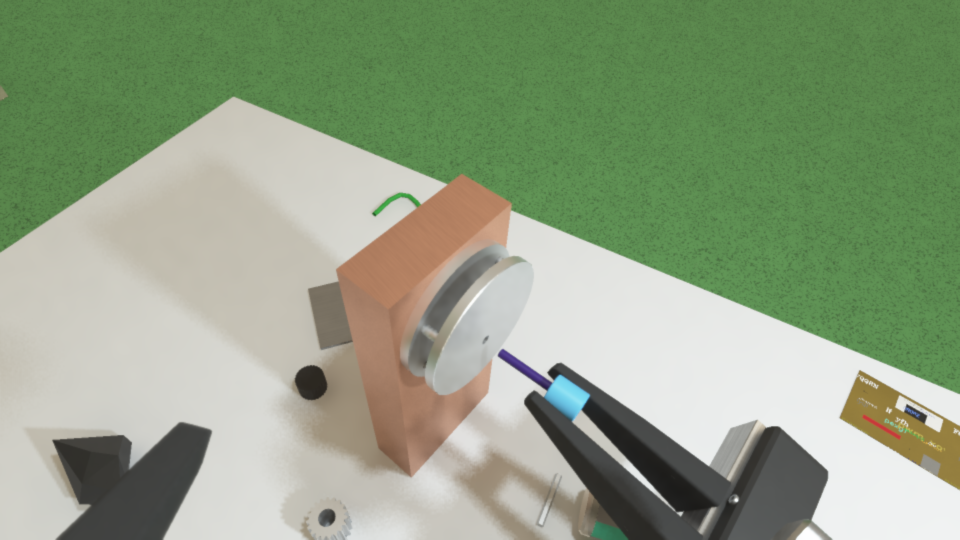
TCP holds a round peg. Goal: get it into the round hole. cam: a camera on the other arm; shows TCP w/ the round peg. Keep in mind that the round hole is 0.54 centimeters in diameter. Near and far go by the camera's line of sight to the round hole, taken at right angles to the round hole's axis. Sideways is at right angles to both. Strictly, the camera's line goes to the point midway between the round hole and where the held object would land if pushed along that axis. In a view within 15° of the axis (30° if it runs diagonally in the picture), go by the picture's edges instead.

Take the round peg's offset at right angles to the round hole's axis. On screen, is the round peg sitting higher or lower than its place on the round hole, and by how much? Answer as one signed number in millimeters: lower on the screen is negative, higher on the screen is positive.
-0.8 mm

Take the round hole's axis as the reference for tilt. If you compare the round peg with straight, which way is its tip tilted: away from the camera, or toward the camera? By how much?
Toward the camera, 5 degrees

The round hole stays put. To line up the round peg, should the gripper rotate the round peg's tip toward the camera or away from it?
Rotate the tip 5° away from the camera.

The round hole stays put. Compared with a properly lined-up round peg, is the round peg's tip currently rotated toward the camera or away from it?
The tip is rotated 5° toward the camera.
